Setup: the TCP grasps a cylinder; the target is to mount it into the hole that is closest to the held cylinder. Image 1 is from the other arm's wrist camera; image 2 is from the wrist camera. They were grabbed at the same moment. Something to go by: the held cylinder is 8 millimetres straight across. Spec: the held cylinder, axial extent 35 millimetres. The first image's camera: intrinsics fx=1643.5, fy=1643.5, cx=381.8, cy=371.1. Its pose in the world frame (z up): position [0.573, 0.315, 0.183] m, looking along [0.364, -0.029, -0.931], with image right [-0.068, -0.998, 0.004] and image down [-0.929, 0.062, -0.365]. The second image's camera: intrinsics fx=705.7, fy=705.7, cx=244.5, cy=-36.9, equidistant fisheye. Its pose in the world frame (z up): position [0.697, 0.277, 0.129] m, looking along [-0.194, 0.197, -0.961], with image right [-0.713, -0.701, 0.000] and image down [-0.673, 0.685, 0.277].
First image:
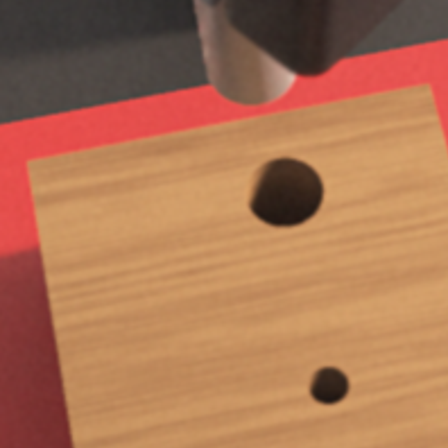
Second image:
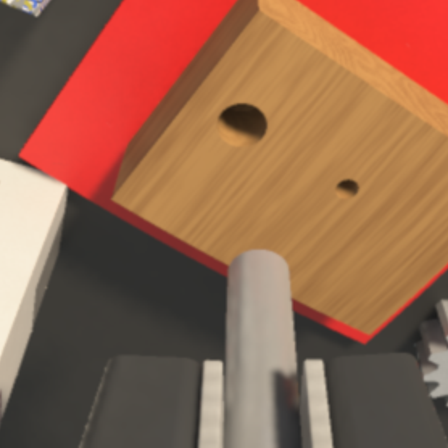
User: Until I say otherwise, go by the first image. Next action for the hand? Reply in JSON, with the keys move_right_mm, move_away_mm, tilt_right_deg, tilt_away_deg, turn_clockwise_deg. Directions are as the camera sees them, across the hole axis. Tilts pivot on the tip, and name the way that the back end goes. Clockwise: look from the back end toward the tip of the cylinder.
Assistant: {"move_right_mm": 1.8, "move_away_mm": 4.5, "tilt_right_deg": 0, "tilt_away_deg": 0, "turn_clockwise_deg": 0}
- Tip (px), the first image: (251, 67)
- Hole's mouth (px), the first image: (284, 192)
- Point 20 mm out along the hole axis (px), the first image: (274, 96)
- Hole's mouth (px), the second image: (242, 125)
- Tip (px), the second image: (258, 272)
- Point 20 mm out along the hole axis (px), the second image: (241, 192)
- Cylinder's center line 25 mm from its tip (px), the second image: (262, 421)
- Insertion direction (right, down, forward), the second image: [0.00, -0.28, 0.96]
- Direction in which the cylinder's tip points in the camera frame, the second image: [0.00, -0.28, 0.96]
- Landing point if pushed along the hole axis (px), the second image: (255, 147)
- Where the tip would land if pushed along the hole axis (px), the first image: (273, 231)
